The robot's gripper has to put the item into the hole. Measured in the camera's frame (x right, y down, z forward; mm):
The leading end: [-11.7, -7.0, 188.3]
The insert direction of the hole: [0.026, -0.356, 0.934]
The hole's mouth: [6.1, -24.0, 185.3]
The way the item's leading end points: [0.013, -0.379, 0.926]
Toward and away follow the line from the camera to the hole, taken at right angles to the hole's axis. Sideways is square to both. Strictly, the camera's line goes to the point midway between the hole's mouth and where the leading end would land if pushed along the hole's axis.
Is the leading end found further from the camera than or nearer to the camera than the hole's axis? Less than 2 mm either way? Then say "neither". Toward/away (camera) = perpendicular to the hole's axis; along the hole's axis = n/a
further
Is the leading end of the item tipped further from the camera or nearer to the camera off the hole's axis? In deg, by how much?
1.2° nearer
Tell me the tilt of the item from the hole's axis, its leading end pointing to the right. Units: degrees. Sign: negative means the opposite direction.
-0.9
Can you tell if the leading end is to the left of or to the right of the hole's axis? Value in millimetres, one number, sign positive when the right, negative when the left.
-15.1
